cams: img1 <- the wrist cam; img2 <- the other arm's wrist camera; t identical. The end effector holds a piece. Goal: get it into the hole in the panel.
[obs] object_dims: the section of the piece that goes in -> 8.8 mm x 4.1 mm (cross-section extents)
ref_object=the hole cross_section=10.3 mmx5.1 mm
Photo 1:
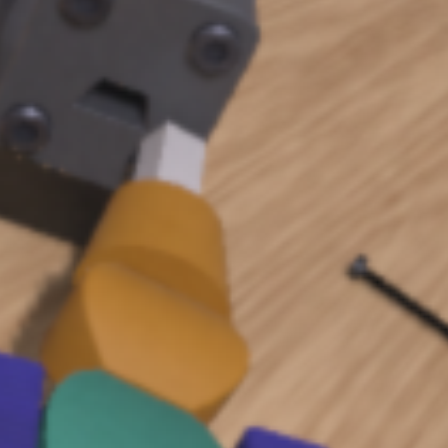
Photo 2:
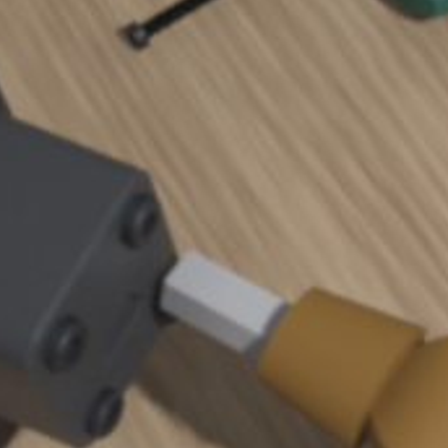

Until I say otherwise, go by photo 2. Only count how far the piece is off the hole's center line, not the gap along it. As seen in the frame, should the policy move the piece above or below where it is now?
Below
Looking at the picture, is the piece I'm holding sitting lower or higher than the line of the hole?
higher
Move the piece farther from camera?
No
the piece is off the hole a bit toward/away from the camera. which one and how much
away, 4 mm
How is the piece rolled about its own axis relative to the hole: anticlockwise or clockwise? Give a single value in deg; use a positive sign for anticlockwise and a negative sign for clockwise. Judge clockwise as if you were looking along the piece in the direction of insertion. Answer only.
-4.5
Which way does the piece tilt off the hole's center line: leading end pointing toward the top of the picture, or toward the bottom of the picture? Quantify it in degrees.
up, 6.0°
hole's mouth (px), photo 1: (117, 102)
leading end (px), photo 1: (179, 143)
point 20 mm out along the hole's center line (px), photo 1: (112, 195)
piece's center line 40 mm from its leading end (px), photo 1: (143, 360)
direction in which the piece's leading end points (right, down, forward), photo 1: [0.08, -0.41, 0.91]
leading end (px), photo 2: (177, 273)
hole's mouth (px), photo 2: (123, 322)
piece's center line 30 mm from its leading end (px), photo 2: (380, 385)
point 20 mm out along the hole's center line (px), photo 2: (266, 383)
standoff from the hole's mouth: 3 mm
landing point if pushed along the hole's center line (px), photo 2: (160, 265)
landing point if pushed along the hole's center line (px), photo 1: (179, 132)
